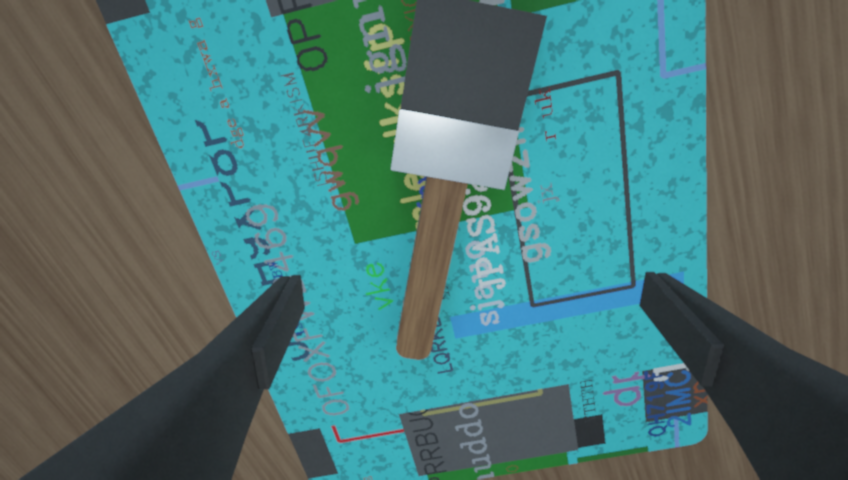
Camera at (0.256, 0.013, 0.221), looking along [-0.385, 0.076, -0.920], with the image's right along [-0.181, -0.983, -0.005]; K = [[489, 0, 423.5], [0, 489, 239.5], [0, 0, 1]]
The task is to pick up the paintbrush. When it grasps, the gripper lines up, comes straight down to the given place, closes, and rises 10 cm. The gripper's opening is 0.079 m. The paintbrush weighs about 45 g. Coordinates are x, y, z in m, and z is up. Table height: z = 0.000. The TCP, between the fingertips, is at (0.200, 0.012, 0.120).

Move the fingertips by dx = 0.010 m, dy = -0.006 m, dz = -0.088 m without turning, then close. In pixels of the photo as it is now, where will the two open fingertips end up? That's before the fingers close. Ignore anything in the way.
(363, 158) and (565, 155)

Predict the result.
The fingers miss it, and close on air.
